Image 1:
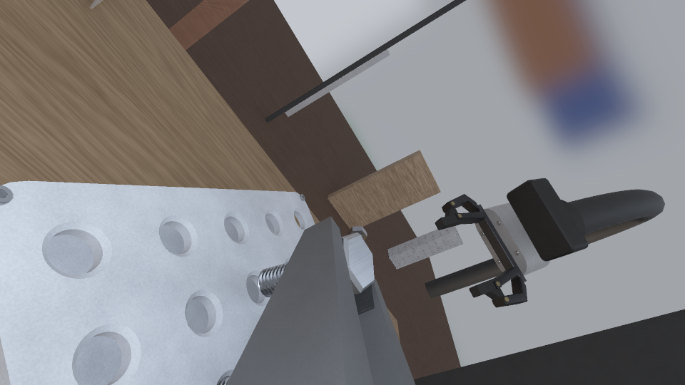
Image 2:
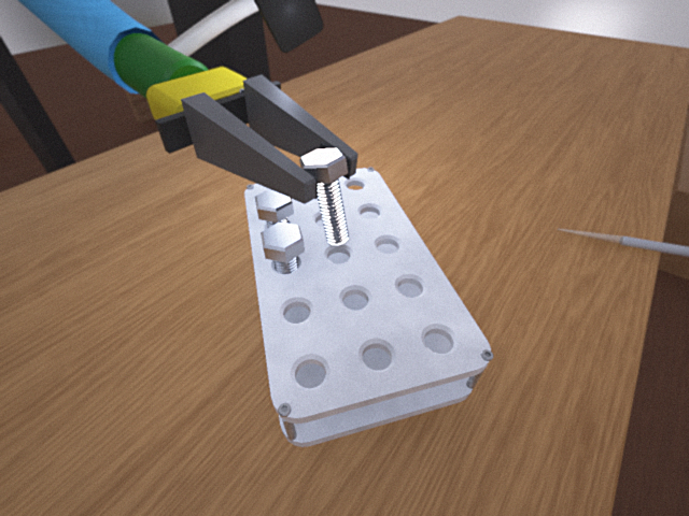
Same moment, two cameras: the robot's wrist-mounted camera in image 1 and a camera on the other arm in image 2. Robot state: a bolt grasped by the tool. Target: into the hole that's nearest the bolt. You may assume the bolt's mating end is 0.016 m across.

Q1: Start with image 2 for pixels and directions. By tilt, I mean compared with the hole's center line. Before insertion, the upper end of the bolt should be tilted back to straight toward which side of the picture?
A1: Right
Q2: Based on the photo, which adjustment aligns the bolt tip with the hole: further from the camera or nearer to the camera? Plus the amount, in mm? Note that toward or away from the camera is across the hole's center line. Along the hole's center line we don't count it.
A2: nearer, 3.7 mm
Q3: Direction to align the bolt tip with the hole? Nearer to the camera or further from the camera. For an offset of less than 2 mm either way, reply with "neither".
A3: nearer
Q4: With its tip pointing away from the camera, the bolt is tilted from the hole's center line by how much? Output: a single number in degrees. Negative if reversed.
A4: -8
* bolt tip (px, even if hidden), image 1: [267, 282]
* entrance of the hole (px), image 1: [259, 287]
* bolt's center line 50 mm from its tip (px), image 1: [344, 264]
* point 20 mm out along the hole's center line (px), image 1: [287, 275]
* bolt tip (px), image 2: [338, 240]
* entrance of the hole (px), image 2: [338, 253]
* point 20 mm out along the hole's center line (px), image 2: [338, 231]
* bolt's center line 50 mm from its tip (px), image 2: [324, 171]
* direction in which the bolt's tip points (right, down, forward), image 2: [0.15, 0.79, 0.60]
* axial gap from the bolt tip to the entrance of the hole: 9.2 mm
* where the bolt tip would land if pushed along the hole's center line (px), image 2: [338, 249]
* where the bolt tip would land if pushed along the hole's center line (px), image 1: [254, 288]
